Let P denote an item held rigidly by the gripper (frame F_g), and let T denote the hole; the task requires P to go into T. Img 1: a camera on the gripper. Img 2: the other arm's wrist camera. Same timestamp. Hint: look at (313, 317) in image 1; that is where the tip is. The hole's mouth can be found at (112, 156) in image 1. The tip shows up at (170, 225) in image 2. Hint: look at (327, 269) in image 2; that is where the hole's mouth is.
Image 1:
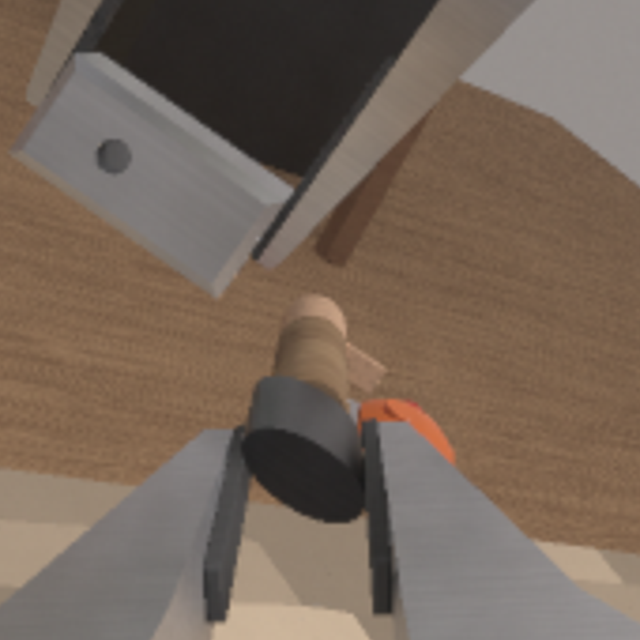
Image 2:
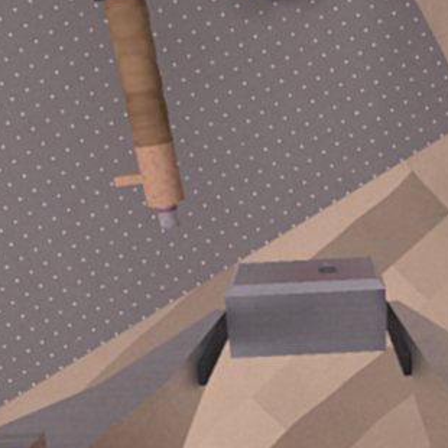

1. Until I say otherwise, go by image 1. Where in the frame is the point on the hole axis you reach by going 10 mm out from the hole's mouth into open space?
(95, 162)
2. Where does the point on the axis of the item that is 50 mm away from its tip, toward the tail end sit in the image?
(306, 432)
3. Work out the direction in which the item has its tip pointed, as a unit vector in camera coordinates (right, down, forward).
[-0.03, -0.17, 0.99]
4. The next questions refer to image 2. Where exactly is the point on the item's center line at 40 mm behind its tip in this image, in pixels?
(130, 26)
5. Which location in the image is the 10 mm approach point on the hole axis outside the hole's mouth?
(325, 225)
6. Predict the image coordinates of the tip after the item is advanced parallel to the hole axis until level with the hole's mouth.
(177, 276)
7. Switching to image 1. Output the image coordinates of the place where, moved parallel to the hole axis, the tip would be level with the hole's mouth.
(320, 301)
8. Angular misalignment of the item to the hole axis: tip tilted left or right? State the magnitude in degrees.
left, 3.5 degrees
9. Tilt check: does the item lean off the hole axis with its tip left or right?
left
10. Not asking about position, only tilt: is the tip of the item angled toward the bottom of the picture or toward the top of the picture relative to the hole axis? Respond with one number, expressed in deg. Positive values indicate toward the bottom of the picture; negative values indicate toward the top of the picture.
-1.4
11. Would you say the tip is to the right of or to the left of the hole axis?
right
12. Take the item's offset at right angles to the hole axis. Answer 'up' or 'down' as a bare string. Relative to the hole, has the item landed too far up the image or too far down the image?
down
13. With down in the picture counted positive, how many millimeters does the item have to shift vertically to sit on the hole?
-19 mm
